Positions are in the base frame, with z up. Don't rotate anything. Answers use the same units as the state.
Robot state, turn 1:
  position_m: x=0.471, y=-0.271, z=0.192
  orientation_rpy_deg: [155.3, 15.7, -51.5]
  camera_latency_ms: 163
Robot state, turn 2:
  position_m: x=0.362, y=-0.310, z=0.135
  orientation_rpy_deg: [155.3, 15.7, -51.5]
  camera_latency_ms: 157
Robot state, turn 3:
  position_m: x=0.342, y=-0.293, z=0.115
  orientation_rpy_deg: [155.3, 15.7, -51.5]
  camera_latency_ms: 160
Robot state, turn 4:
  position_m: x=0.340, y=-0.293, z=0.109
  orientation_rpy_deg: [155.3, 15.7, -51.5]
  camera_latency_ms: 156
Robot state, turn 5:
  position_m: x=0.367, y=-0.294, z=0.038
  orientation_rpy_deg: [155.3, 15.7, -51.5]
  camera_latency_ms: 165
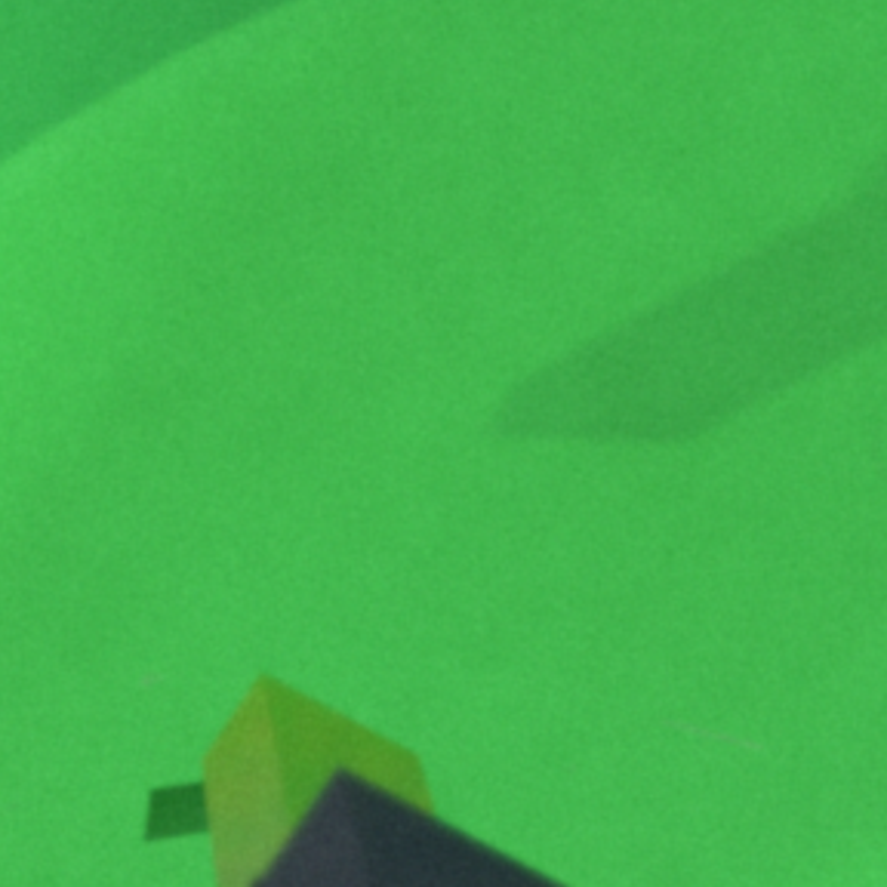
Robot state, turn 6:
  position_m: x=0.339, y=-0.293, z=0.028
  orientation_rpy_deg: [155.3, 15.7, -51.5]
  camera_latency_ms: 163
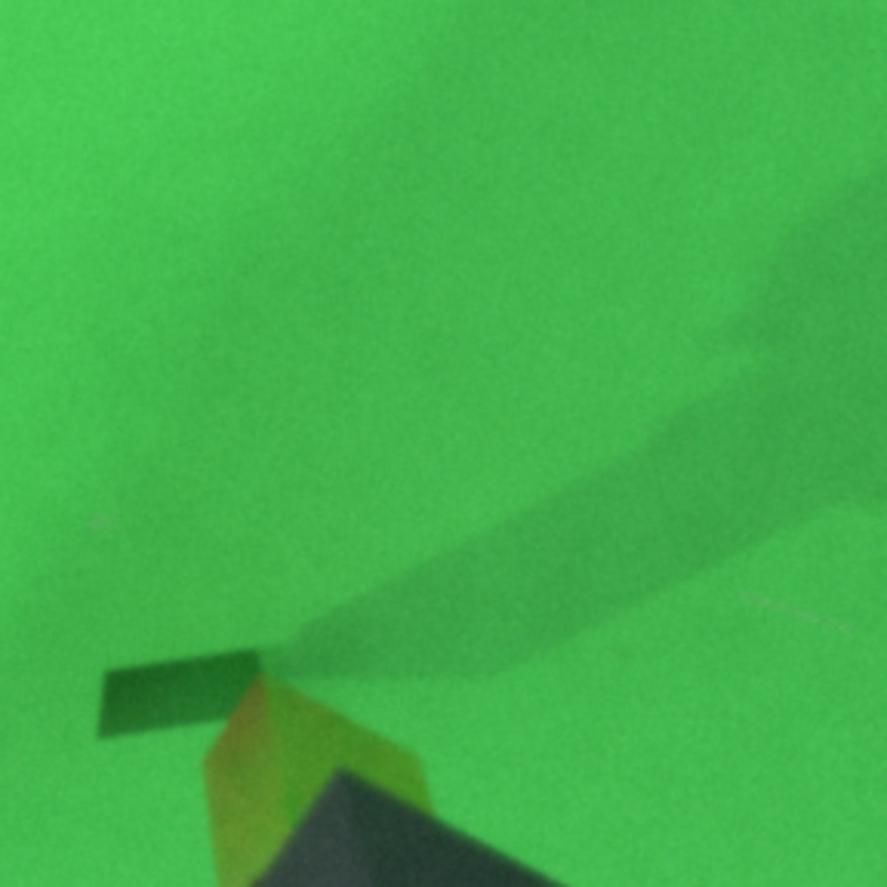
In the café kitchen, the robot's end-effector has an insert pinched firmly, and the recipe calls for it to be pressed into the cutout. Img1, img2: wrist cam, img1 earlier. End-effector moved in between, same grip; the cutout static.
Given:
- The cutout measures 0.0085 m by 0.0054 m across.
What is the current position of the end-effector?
x=0.339, y=-0.293, z=0.028
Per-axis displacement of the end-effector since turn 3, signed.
x=-0.003, y=0.000, z=-0.087
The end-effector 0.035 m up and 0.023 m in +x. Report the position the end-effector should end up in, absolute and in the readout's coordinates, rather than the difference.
x=0.362, y=-0.293, z=0.063
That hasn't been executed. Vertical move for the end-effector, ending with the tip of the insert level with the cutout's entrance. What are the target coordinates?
x=0.339, y=-0.293, z=0.024
